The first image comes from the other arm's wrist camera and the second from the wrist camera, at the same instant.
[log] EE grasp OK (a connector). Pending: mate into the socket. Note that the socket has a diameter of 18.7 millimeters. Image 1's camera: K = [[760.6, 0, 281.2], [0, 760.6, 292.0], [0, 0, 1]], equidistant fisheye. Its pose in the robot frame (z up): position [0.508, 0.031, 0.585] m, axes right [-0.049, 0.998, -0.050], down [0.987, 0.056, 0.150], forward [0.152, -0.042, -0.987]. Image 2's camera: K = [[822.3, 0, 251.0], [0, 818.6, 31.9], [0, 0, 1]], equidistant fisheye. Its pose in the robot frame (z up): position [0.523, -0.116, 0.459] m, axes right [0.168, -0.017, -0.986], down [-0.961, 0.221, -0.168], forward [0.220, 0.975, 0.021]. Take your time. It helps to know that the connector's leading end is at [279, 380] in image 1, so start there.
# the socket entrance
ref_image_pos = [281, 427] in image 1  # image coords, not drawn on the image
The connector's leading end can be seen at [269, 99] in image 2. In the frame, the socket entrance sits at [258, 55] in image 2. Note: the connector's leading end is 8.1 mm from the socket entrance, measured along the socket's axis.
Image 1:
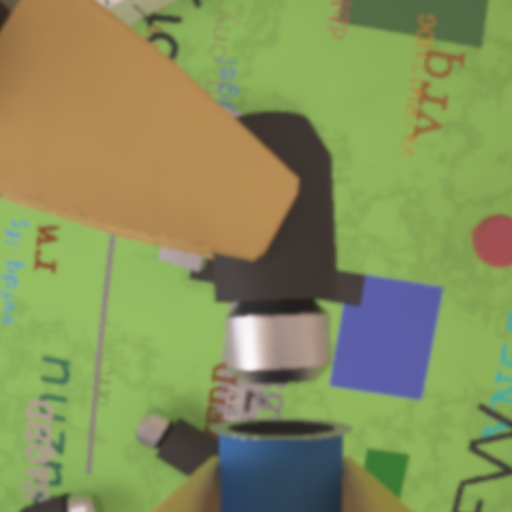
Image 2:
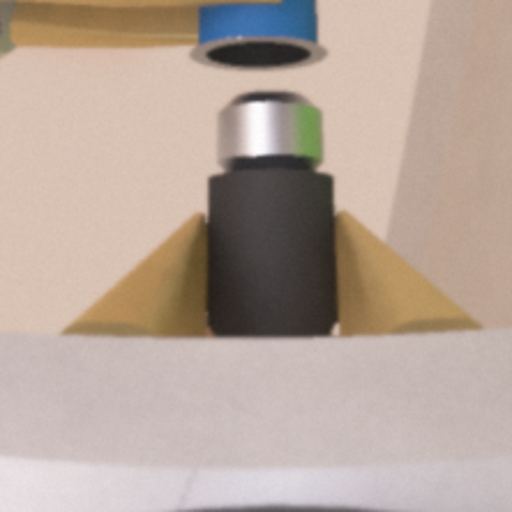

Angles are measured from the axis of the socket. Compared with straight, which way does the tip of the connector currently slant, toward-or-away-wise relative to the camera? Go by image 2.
Away from the camera

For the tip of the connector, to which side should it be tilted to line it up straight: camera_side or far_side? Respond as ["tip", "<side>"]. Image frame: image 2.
["tip", "camera_side"]

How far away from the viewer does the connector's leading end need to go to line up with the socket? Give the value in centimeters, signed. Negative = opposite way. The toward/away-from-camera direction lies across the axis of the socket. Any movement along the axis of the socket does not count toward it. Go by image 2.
0.03

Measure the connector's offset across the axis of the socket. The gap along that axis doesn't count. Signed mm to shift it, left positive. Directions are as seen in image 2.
1.8 mm

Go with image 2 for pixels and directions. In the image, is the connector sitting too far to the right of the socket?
Yes
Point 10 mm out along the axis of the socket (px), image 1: [281, 370]
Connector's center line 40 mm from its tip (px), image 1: [270, 152]
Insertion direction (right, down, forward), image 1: [0.00, 1.00, -0.03]
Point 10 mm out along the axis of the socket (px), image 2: [259, 110]
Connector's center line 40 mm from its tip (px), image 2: [272, 331]
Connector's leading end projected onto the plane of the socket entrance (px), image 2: [269, 54]
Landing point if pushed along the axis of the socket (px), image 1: [279, 426]

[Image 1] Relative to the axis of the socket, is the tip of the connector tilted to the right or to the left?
Right

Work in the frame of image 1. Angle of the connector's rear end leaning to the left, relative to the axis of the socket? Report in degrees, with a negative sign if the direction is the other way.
2
